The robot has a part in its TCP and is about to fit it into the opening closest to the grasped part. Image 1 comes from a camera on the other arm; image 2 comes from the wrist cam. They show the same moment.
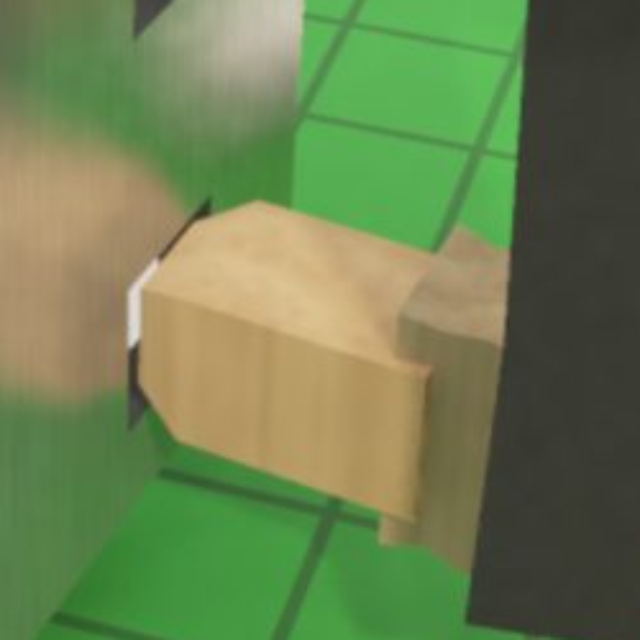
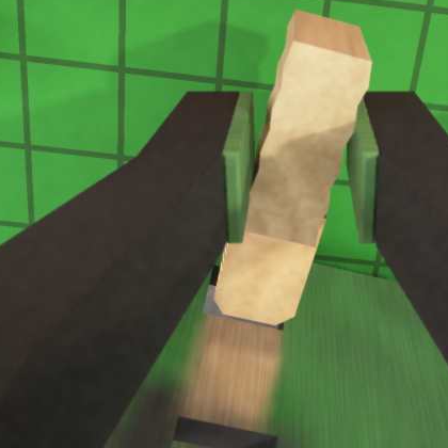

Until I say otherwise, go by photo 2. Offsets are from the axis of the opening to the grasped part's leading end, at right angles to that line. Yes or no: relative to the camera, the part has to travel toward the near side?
No

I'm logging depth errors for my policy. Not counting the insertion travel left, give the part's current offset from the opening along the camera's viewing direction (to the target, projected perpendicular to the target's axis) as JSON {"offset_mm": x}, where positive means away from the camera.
{"offset_mm": -2}

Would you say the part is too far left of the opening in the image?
No

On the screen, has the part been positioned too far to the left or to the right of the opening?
It has been positioned too far to the right.
